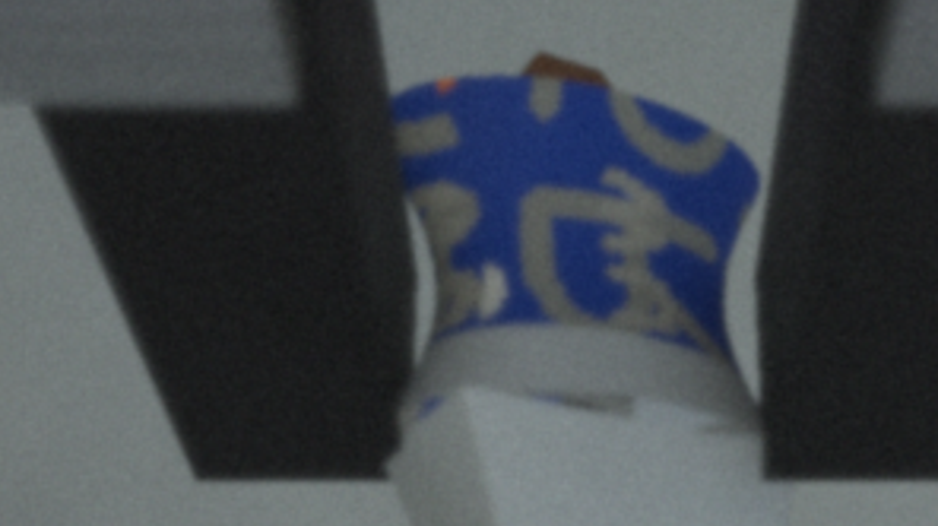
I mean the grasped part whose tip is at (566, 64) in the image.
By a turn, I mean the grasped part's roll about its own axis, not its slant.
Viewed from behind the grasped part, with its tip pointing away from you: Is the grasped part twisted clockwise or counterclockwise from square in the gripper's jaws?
Clockwise

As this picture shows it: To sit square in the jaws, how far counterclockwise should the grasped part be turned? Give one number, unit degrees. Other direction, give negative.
32
